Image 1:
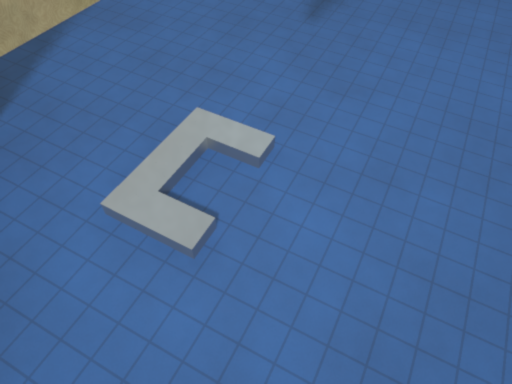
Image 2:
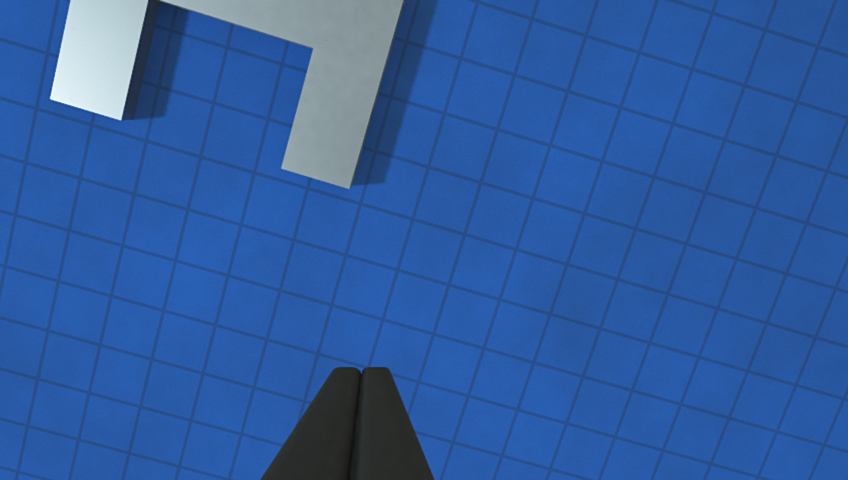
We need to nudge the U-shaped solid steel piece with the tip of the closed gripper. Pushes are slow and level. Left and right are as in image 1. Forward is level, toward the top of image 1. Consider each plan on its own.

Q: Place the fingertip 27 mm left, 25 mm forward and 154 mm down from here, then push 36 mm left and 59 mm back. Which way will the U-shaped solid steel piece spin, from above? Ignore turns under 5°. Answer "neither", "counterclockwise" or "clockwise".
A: clockwise

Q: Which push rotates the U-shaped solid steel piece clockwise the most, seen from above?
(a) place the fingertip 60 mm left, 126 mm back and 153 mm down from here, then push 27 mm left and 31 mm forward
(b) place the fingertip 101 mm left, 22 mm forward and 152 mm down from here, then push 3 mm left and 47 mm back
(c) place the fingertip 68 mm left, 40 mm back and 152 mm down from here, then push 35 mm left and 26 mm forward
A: (a)

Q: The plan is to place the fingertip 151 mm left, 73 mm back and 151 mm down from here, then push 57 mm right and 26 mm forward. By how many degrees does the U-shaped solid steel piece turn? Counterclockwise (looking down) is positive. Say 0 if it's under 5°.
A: 17

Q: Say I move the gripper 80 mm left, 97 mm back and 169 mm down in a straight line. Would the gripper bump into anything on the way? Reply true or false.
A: true

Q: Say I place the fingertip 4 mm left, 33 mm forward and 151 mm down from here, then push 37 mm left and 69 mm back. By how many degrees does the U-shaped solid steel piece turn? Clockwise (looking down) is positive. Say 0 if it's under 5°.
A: 16

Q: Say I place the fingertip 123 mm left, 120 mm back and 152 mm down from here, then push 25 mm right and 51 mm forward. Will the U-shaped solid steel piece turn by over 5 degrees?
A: No.

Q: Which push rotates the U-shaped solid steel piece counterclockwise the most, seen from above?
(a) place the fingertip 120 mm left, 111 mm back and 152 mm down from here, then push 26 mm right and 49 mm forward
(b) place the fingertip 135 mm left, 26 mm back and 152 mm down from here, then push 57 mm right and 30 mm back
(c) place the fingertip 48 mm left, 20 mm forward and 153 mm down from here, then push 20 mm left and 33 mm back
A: (b)

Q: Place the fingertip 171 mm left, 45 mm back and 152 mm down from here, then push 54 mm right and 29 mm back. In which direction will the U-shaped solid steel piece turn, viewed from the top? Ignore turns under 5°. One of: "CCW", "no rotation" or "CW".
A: CCW

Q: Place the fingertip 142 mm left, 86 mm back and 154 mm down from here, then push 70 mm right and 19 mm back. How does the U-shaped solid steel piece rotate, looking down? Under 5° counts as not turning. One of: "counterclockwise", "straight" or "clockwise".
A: counterclockwise

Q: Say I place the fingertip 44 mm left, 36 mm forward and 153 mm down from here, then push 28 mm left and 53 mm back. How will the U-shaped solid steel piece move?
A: It slides along with almost no turn.

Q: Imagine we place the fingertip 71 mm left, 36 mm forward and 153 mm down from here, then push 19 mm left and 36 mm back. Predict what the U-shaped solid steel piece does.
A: It slides, and turns counterclockwise by about 10° (seen from above).
